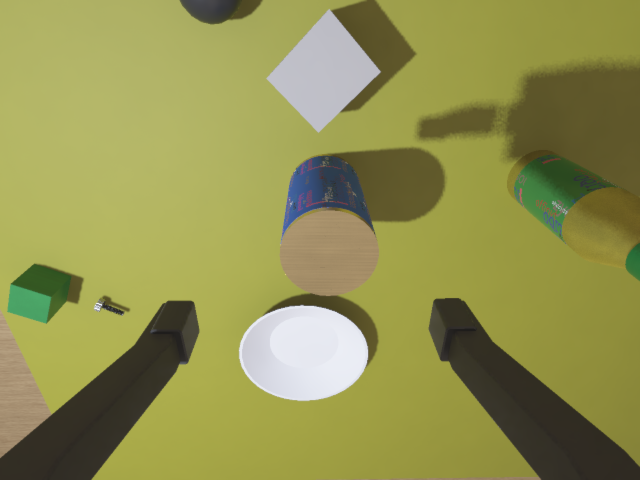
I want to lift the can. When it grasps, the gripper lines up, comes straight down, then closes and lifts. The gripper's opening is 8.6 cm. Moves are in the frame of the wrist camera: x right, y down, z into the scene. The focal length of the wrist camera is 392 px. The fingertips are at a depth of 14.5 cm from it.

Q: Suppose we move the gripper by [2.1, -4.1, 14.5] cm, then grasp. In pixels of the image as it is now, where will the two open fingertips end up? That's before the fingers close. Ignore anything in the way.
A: [287, 222] and [404, 221]

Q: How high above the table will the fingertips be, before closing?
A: 8.5 cm

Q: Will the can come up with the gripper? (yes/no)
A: no
